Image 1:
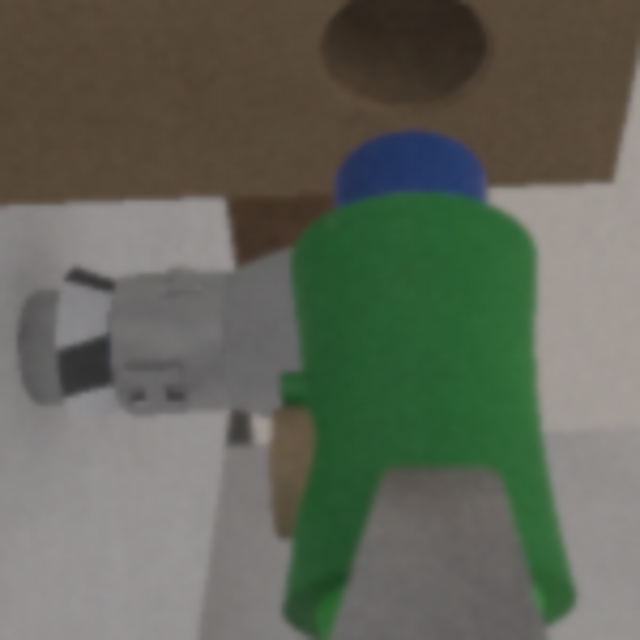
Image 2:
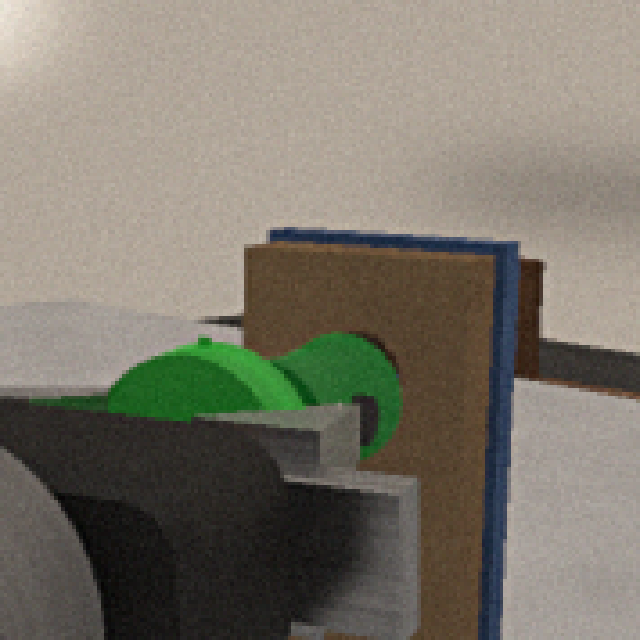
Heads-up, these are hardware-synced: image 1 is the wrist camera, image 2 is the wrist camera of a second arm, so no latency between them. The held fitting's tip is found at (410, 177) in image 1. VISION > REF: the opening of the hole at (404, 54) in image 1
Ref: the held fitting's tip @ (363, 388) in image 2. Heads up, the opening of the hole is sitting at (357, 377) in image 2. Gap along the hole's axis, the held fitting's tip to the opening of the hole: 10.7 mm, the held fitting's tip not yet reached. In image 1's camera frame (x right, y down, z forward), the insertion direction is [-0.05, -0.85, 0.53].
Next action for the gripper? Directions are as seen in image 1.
Shift the held fitting 5.7 mm to the near side. Then push it straight in.
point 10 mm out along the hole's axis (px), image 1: (407, 133)
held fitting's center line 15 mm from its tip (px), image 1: (416, 309)
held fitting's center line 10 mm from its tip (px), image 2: (342, 397)
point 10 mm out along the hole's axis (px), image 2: (336, 385)
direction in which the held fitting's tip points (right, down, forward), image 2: [0.28, -0.21, 0.94]
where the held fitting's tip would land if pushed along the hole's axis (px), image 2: (385, 379)
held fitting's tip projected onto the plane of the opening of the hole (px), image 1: (406, 95)
